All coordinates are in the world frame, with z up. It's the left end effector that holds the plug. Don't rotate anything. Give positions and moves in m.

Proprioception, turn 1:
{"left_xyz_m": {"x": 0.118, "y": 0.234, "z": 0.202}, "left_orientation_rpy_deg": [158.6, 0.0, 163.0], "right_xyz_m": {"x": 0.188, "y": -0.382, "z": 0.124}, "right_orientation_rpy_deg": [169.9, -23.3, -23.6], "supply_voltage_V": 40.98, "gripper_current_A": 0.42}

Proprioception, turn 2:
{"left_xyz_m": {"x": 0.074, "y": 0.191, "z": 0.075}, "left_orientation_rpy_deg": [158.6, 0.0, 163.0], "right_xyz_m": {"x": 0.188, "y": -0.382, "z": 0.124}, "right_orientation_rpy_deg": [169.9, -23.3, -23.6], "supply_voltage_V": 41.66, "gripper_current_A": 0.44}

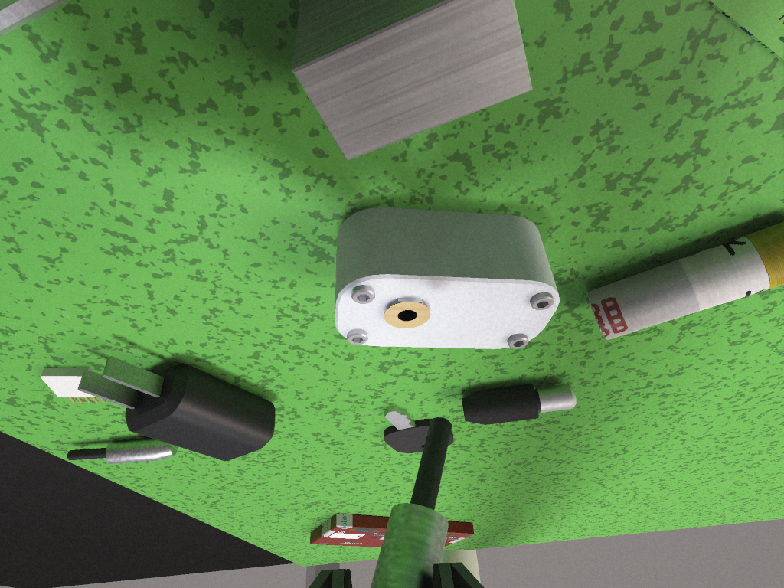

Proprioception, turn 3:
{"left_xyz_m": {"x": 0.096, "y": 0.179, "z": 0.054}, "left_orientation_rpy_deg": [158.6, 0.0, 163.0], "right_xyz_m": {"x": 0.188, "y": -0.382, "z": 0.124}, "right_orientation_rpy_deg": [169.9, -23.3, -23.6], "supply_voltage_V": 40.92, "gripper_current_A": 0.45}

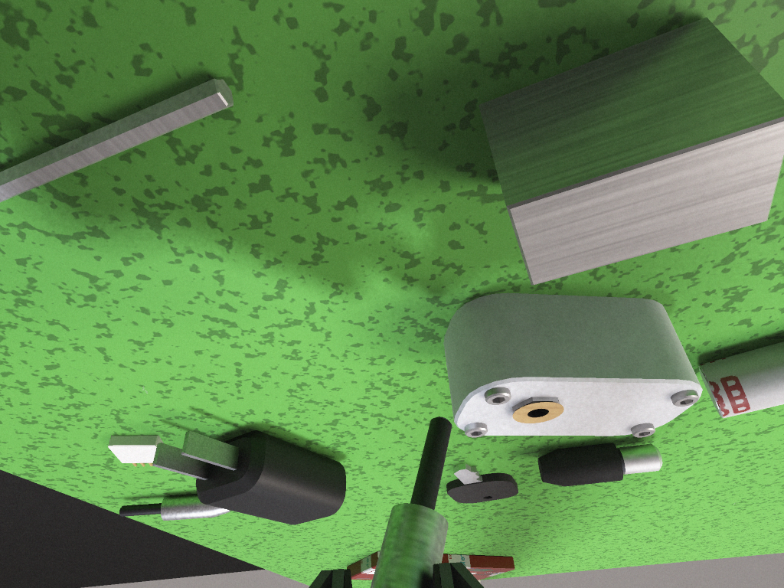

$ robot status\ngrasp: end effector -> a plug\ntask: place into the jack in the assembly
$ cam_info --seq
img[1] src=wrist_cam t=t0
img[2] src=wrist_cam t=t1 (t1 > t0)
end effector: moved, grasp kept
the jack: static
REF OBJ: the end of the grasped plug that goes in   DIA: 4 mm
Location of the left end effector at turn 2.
{"x": 0.074, "y": 0.191, "z": 0.075}
